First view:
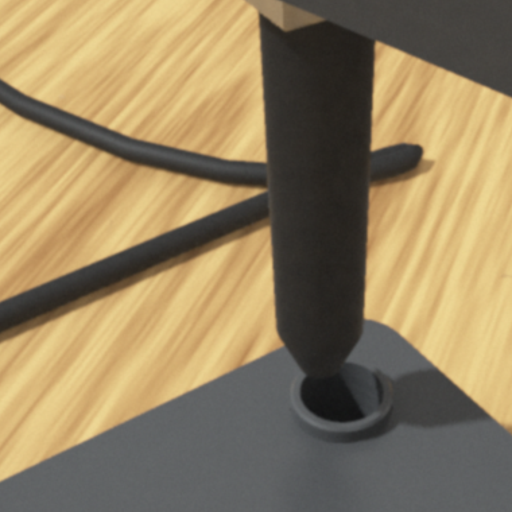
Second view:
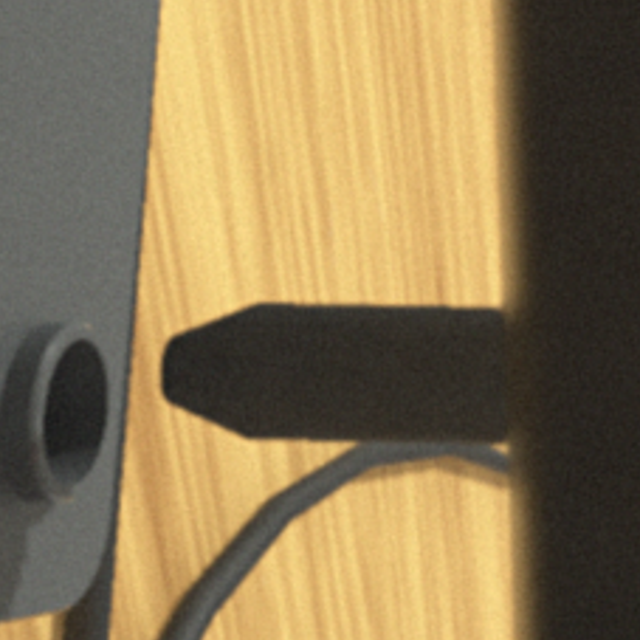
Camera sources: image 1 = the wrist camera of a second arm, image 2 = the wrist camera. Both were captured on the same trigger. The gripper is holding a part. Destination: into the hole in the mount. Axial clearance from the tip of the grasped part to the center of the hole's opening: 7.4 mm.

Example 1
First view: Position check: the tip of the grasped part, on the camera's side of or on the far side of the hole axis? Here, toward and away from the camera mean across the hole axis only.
camera's side

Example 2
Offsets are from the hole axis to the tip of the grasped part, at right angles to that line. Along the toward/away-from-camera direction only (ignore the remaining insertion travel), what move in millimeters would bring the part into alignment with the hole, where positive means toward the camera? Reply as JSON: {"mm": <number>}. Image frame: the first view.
{"mm": -2.0}

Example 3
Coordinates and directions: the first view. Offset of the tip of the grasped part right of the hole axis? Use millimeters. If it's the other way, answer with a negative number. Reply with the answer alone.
-2.9

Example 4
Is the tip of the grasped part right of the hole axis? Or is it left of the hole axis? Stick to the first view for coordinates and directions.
left

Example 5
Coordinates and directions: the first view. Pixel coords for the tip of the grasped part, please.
(320, 363)

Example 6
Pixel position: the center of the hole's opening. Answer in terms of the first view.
(341, 391)

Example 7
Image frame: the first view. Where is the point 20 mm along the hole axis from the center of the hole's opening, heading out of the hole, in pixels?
(343, 278)

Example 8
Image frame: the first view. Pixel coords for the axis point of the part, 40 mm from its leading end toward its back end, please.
(318, 73)

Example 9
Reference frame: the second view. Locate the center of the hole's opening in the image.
(77, 412)

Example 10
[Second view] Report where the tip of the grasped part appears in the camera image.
(173, 369)

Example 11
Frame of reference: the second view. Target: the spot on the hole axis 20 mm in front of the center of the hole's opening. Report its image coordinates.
(324, 416)

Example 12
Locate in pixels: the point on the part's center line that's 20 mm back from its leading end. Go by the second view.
(419, 373)

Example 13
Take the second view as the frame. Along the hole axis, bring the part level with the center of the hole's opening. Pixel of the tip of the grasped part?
(82, 367)

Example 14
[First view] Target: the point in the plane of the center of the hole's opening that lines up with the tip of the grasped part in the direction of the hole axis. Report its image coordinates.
(320, 401)
